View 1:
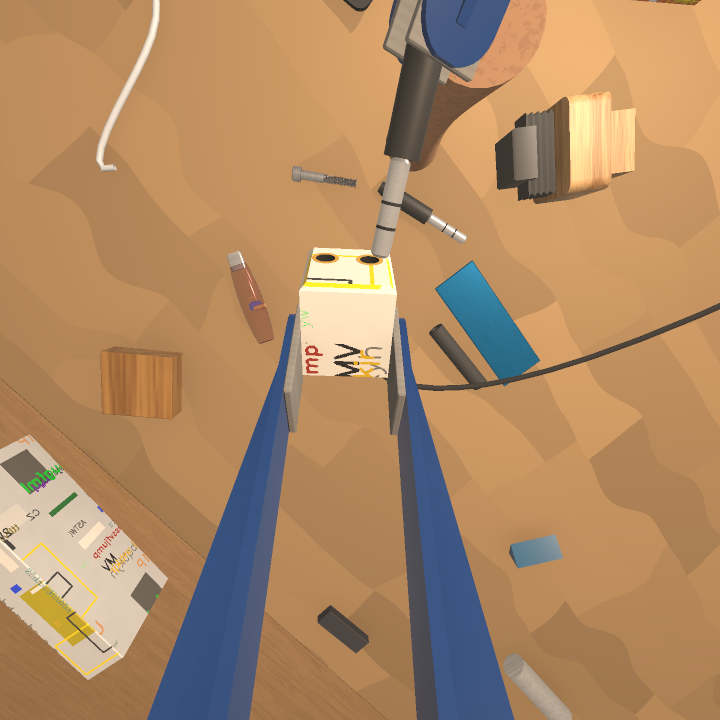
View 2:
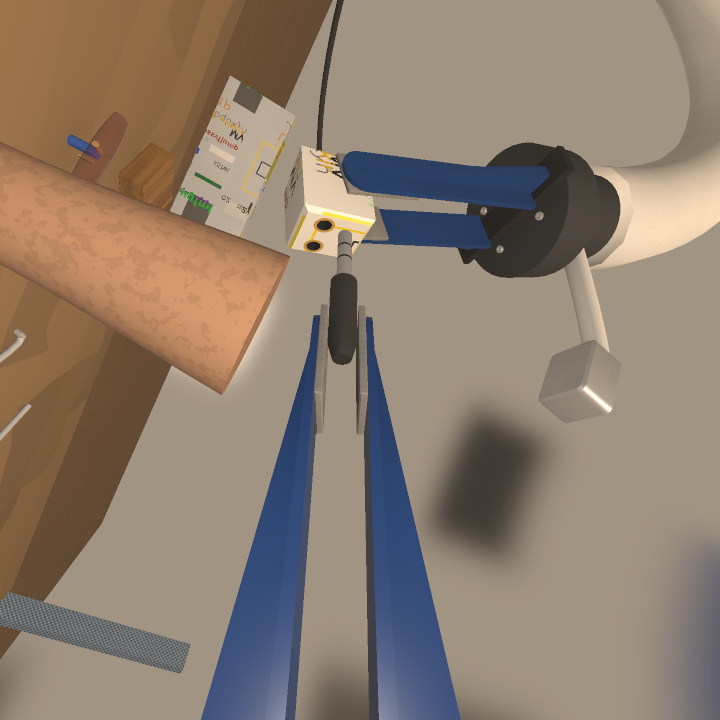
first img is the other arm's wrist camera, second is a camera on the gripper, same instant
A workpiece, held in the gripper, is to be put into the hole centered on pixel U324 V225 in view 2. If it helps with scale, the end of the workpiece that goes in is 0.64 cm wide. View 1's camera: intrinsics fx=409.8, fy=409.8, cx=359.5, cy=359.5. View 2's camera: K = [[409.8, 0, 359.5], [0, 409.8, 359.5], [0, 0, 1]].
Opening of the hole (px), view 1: [369, 259]
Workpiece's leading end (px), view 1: [379, 256]
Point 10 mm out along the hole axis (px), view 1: [371, 232]
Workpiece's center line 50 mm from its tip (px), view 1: [418, 81]
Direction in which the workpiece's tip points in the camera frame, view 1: [-0.20, 0.88, 0.43]
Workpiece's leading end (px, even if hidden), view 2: [345, 234]
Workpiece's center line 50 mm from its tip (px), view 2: [342, 320]
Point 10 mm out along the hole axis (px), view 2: [325, 243]
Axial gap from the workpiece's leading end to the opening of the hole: 4.9 mm
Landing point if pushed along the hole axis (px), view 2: [344, 225]
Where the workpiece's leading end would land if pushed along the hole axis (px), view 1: [378, 270]

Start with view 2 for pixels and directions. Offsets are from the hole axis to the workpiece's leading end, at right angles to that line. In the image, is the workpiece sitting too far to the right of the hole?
Yes

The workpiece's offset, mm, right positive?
9.1 mm

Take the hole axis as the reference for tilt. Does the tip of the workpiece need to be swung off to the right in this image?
No.

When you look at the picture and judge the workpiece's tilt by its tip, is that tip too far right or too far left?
The tip is too far right.

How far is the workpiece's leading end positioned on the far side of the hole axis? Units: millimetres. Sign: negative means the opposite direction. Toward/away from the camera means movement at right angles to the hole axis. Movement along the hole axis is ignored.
+1.1

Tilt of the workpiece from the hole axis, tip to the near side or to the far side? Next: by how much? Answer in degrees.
Far side, 12°

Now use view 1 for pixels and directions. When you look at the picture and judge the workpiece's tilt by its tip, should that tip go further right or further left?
The tip should go further right.

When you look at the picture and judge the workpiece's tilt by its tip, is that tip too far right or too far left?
The tip is too far left.
